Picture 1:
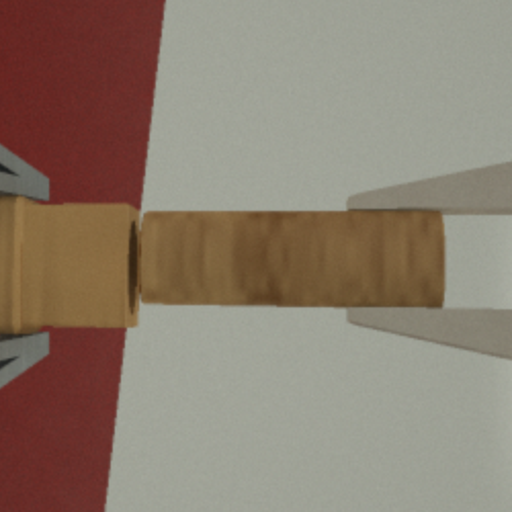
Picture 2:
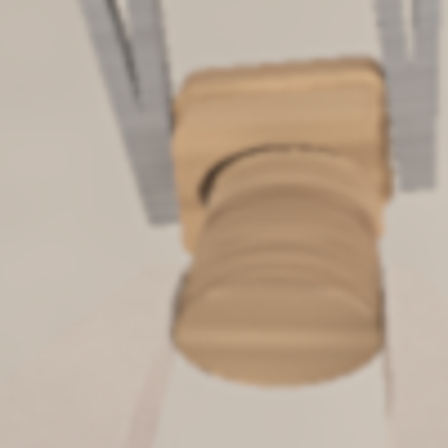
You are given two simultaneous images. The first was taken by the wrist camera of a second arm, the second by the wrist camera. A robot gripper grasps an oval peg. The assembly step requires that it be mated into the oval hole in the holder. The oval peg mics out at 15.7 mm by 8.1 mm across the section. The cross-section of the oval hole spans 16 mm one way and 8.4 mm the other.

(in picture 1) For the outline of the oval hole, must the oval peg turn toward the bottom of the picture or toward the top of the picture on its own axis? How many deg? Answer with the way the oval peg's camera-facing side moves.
Down, 6 deg

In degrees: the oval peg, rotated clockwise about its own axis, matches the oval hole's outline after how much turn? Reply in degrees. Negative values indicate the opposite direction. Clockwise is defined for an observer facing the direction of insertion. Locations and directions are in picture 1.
-6

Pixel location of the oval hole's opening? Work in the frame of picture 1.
(132, 267)

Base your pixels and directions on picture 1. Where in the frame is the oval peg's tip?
(143, 257)

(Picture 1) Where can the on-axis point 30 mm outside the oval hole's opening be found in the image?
(315, 269)

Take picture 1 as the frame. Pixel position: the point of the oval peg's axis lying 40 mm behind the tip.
(391, 259)

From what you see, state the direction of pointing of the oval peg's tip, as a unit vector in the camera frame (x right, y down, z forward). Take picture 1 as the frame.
[-0.98, -0.01, 0.20]

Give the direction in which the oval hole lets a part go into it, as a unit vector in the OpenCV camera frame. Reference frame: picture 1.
[-0.98, -0.01, 0.20]

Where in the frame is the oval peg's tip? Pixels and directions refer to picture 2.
(294, 188)

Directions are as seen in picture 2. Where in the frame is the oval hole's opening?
(278, 186)

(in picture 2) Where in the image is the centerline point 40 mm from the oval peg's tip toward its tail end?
(281, 306)

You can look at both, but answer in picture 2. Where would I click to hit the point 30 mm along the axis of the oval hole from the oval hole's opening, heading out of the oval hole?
(265, 268)

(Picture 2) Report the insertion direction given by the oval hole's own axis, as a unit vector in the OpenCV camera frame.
[0.01, -0.25, 0.97]

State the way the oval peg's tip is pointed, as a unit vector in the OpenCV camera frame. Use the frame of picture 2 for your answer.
[0.01, -0.25, 0.97]

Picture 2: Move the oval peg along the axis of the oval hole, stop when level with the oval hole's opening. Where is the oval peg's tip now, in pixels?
(295, 184)

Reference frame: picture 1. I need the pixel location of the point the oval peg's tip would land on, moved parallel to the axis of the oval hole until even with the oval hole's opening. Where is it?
(133, 257)
